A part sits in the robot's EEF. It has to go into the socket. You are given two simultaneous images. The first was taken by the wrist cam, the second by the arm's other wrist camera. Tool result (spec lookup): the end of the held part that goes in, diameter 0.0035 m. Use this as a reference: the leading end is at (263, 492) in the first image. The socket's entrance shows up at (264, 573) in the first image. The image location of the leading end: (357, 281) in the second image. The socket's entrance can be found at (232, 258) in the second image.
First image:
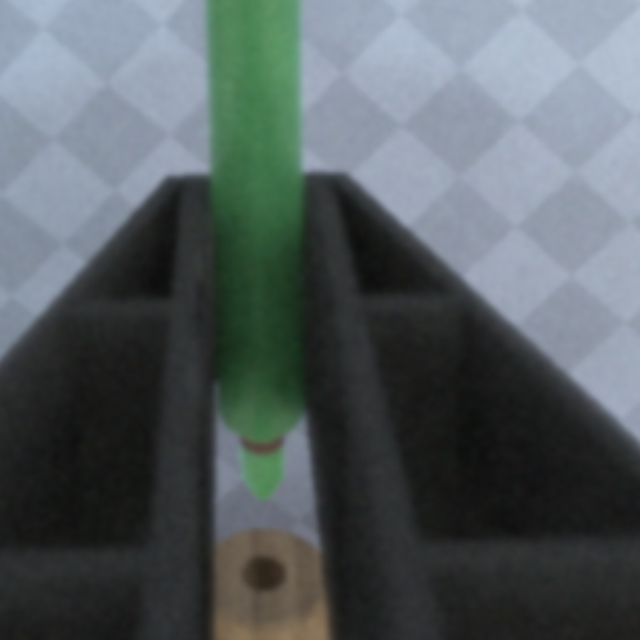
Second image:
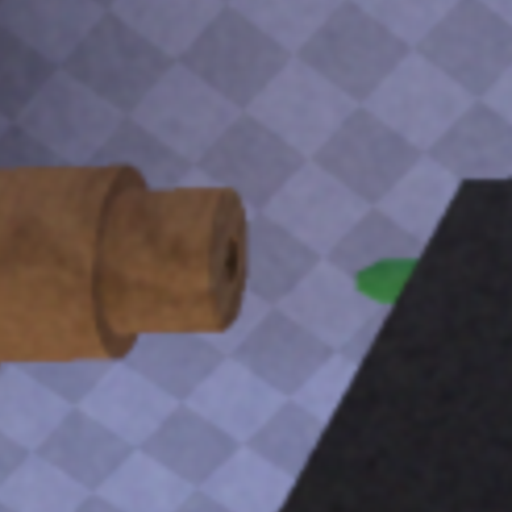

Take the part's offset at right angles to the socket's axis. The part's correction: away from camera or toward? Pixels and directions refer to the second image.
Away from the camera.
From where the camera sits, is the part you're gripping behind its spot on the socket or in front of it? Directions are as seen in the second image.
In front
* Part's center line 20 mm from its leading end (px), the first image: (258, 276)
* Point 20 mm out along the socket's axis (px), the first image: (262, 369)
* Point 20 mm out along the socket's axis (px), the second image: (471, 253)
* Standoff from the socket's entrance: 11.0 mm
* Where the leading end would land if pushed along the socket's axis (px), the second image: (221, 284)
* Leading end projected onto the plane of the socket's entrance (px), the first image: (264, 605)
